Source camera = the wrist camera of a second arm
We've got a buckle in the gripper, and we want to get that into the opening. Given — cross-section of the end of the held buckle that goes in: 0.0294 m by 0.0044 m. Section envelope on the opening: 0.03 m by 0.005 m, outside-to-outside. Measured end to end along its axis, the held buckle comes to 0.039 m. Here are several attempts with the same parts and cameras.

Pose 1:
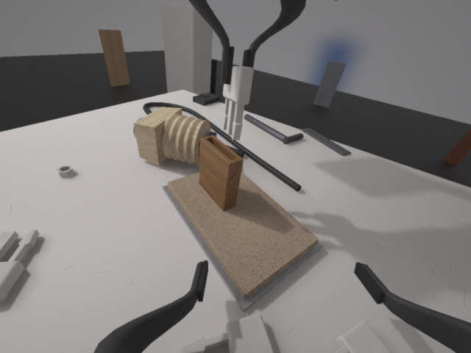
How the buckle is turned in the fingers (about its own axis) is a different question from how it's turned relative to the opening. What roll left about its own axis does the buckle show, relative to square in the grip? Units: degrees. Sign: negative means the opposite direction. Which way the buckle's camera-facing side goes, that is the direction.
0
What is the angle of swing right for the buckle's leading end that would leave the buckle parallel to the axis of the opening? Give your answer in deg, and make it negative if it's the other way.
0
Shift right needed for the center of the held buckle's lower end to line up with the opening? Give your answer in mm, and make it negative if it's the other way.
-5
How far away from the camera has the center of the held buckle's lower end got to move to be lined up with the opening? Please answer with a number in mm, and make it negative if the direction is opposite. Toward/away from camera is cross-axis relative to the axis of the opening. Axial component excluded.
-3
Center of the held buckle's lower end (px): (230, 134)
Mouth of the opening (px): (220, 147)
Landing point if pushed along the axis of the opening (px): (229, 146)

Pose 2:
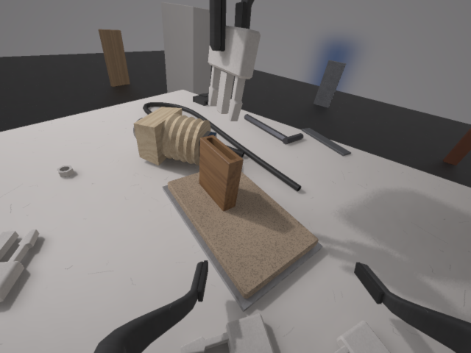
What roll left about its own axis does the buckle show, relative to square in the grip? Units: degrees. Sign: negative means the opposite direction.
0
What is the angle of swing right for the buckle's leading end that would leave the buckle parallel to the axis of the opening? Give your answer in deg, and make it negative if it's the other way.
3
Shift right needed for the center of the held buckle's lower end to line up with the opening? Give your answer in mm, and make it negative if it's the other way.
1
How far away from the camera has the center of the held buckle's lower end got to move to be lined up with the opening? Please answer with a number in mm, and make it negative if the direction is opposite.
7
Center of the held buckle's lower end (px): (222, 112)
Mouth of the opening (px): (220, 147)
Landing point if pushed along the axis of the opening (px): (218, 153)

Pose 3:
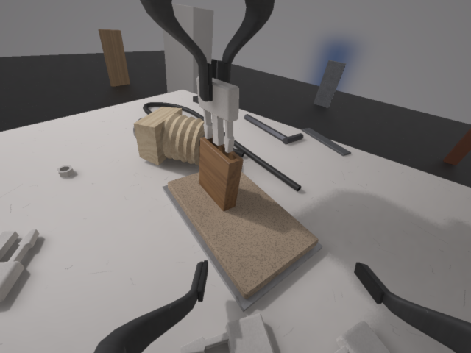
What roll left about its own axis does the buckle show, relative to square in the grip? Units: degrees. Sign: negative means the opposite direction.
0
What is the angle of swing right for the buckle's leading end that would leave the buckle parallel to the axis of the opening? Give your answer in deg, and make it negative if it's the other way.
-6
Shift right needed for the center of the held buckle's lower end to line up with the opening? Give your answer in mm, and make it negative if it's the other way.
2
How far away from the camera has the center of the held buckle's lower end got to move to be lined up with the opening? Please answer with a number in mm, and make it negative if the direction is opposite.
-3
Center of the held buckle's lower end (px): (218, 143)
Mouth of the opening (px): (220, 147)
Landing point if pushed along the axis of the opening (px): (218, 145)

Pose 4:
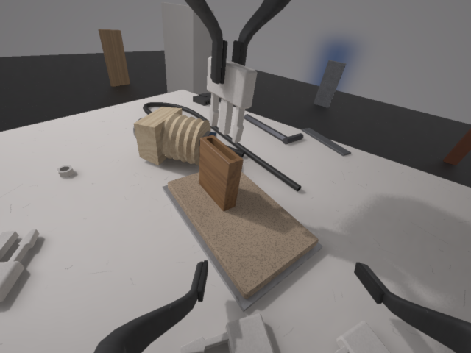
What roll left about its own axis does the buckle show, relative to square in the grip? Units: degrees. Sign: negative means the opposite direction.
-3
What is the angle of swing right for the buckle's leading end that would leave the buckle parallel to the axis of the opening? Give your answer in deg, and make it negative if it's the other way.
0
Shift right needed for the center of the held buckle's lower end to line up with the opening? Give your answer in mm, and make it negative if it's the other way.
-1
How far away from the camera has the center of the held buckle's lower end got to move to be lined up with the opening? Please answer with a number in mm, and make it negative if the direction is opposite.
2
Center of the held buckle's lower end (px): (224, 132)
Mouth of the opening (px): (220, 147)
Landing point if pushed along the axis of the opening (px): (222, 149)

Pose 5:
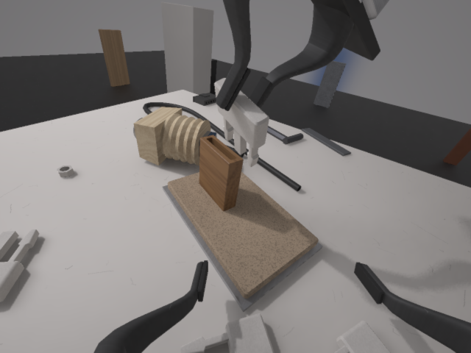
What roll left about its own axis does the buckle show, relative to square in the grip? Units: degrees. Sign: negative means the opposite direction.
-7
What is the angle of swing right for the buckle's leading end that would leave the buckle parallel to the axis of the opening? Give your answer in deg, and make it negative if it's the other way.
-7
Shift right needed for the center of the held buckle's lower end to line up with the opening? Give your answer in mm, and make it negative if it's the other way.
-12
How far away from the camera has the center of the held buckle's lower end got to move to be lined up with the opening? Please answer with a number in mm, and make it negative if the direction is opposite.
11
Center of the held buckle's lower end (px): (240, 150)
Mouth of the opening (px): (220, 147)
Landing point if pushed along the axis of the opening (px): (238, 158)

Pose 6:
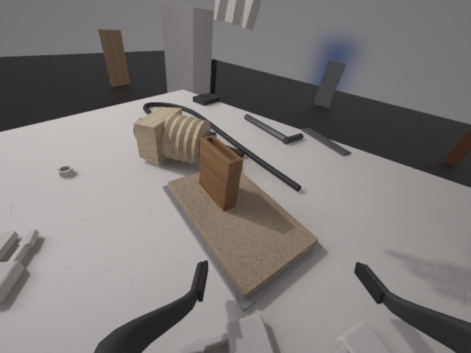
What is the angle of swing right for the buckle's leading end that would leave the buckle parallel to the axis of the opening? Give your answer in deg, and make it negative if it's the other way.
6
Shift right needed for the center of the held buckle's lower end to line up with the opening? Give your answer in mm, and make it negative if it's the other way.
0
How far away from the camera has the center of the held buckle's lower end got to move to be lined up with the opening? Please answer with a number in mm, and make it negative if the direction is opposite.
0
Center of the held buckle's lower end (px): (232, 24)
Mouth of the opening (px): (220, 147)
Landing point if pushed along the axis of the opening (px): (220, 147)

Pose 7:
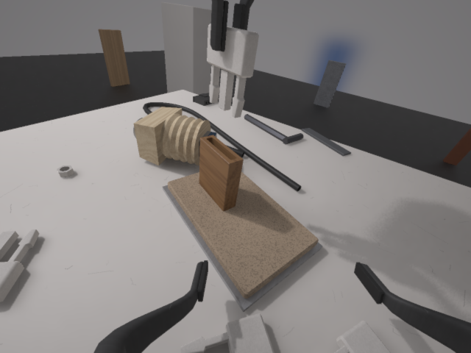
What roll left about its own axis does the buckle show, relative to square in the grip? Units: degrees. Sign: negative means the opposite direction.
0
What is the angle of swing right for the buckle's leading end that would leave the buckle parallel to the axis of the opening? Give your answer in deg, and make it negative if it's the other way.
0
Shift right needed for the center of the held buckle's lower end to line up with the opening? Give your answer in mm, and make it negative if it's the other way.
0
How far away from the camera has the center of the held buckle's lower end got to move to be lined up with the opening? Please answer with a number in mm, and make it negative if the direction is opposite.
0
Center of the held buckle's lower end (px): (224, 108)
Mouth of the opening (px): (220, 147)
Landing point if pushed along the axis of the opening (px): (220, 147)

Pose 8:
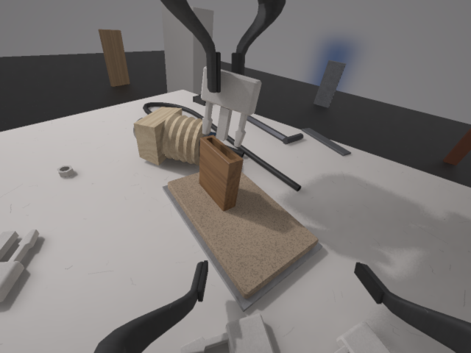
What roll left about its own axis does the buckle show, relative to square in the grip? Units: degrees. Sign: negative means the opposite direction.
-27
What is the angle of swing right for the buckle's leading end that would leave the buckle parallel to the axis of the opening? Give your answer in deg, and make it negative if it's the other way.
4
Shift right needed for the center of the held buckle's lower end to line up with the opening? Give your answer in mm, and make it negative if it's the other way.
0
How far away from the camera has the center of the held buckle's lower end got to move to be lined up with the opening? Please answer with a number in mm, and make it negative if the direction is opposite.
0
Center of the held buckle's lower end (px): (221, 139)
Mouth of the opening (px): (220, 147)
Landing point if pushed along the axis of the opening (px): (220, 147)
